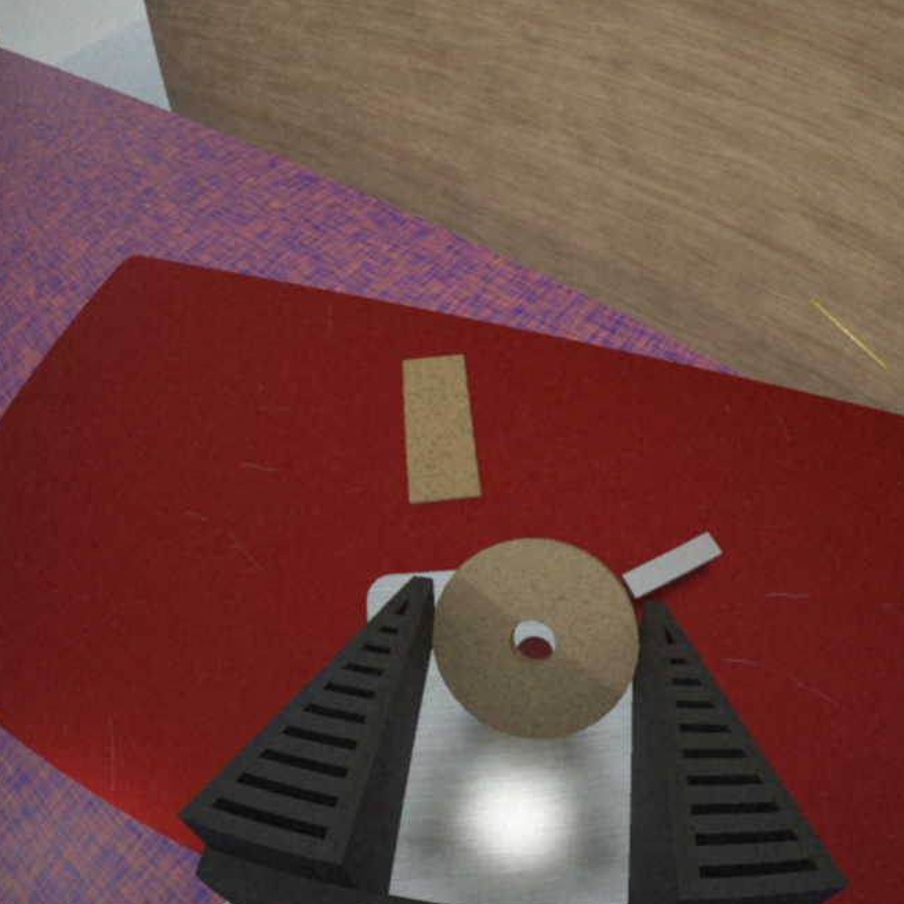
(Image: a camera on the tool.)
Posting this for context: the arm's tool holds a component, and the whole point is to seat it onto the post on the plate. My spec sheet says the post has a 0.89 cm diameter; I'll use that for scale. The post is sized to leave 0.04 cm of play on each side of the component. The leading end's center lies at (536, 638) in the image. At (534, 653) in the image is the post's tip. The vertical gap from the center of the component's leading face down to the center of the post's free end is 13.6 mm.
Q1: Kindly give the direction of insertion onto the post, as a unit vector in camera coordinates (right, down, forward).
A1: [-0.09, 0.62, 0.78]
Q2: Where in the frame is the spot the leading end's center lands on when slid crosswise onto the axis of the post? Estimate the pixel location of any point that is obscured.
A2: (536, 638)
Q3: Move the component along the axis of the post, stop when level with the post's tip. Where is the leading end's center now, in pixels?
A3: (534, 653)
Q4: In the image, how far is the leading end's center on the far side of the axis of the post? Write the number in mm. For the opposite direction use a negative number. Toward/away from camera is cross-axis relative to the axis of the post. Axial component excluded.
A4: 0.0
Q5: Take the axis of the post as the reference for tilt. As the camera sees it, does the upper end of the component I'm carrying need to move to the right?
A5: Yes
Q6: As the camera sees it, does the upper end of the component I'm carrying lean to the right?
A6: No
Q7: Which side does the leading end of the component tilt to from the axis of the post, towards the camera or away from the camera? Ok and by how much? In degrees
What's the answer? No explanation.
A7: away, 31 degrees
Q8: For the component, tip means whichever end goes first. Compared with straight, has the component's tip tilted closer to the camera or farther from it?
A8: Farther from the camera.
